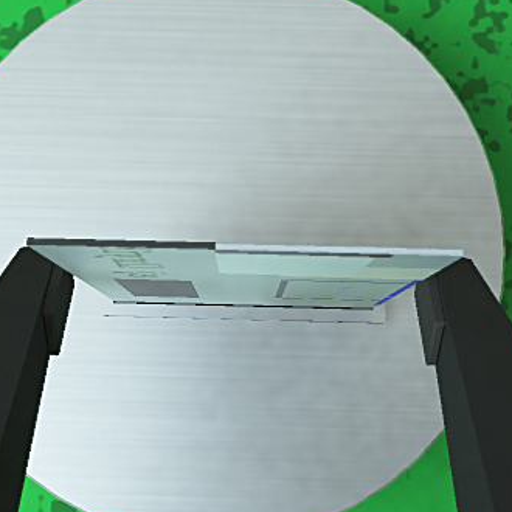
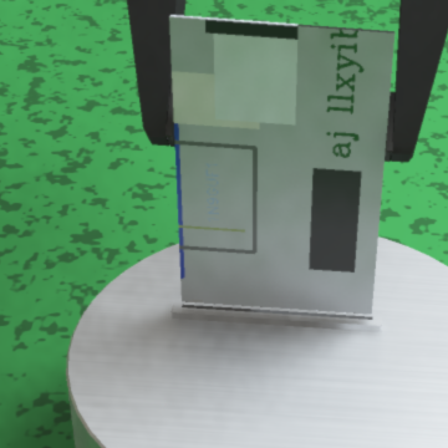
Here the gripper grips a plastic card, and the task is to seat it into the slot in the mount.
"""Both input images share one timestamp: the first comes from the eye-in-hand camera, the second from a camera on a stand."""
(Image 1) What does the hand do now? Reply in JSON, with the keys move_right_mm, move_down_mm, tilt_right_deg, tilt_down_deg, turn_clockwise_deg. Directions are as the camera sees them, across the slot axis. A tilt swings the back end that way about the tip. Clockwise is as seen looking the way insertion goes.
{"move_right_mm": -0.2, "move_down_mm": 0.0, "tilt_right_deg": 0, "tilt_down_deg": 0, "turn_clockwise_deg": 0}
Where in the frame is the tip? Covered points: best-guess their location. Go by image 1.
(244, 302)
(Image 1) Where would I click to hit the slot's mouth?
(243, 303)
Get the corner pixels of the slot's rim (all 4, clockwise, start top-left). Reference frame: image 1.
(118, 296), (368, 303), (368, 309), (117, 303)
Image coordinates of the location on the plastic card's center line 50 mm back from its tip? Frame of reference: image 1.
(244, 277)
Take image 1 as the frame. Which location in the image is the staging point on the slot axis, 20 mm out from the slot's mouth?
(243, 294)
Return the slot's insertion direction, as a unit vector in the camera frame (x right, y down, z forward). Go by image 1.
[0.01, 0.13, 0.99]
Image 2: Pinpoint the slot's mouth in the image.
(277, 312)
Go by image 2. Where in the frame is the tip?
(277, 307)
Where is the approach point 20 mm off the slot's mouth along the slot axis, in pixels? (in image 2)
(278, 254)
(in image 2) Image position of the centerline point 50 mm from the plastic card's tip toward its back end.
(280, 154)
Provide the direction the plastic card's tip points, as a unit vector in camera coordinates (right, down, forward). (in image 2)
[-0.07, 0.79, 0.60]
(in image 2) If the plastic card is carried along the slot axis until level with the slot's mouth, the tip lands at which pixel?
(276, 312)
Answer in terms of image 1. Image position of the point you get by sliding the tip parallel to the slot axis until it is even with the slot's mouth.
(244, 303)
